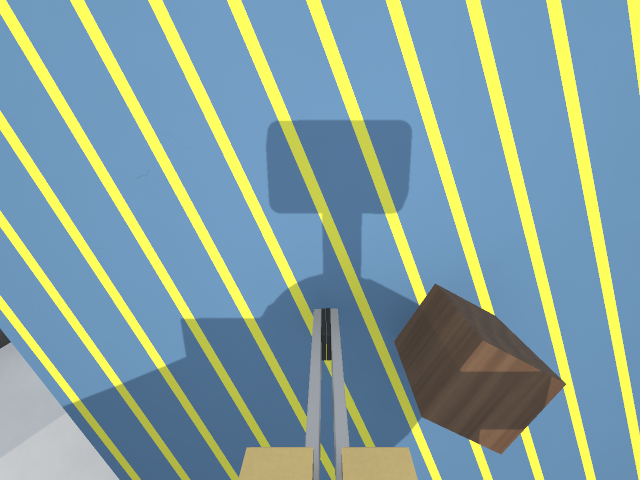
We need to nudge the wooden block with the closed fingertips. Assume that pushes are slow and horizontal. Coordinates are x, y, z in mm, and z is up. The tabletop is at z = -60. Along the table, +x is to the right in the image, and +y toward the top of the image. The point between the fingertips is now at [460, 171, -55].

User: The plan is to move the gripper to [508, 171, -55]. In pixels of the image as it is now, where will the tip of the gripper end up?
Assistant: [445, 320]

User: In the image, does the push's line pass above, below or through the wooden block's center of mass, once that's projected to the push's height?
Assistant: Above it

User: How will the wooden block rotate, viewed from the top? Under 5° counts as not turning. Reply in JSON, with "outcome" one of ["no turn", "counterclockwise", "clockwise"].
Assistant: {"outcome": "clockwise"}
